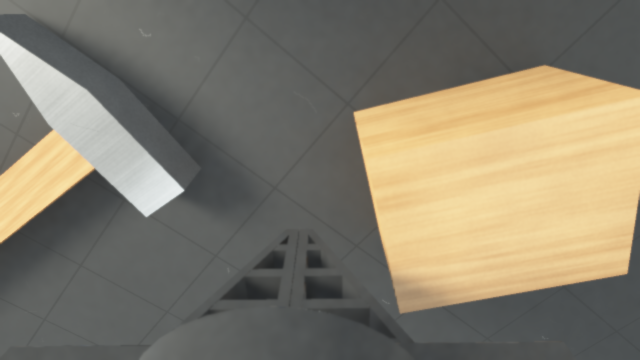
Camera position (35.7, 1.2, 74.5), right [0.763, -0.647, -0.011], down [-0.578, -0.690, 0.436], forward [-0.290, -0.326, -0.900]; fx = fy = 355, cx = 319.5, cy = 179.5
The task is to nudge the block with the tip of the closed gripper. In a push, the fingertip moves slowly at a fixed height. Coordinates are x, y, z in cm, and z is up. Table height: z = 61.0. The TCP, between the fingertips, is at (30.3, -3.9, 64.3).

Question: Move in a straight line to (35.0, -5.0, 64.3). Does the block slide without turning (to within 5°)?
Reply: No
